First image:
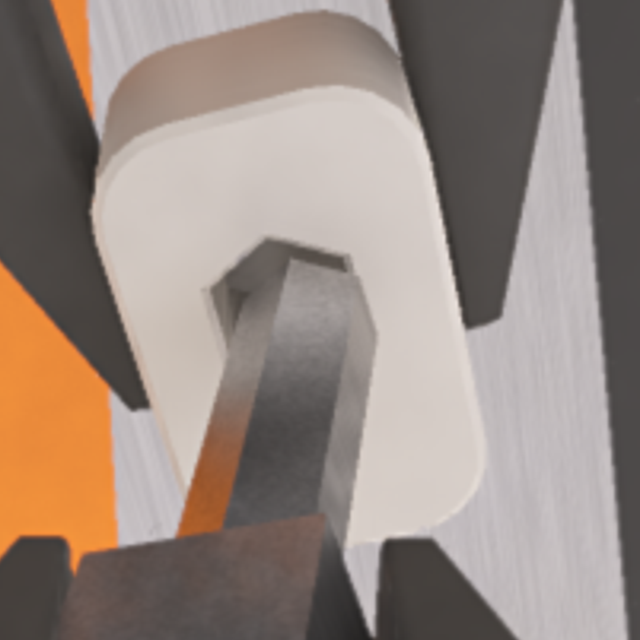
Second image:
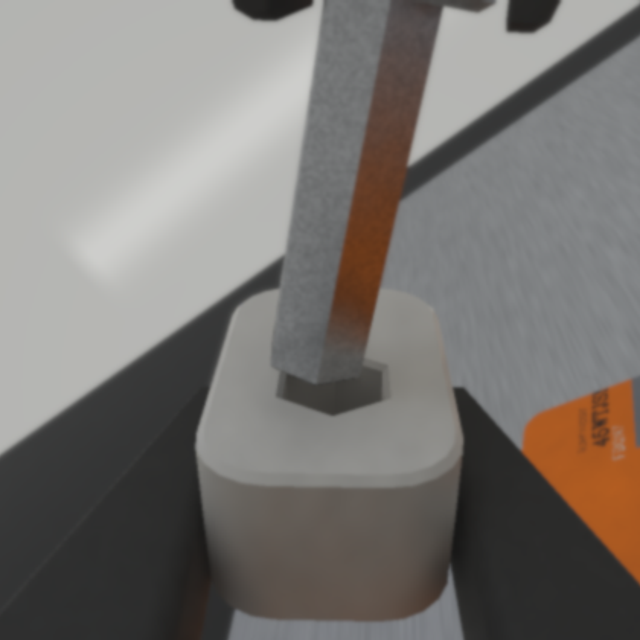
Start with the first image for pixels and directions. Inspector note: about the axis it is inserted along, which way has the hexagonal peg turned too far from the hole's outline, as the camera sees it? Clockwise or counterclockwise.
counterclockwise

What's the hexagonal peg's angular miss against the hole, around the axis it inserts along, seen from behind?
4 degrees counterclockwise

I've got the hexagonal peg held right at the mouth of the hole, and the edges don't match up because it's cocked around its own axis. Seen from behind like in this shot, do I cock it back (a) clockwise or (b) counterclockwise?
a

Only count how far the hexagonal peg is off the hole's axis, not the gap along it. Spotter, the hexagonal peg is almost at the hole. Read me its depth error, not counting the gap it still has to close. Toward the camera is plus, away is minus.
+0.8 mm

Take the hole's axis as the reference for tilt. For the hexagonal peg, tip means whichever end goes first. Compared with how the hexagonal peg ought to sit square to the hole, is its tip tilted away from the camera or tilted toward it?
Toward it

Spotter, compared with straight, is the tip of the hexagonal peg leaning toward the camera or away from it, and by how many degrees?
Toward the camera, 2°

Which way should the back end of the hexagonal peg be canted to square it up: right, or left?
It should be canted right.

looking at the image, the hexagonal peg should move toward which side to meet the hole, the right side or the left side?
the left side
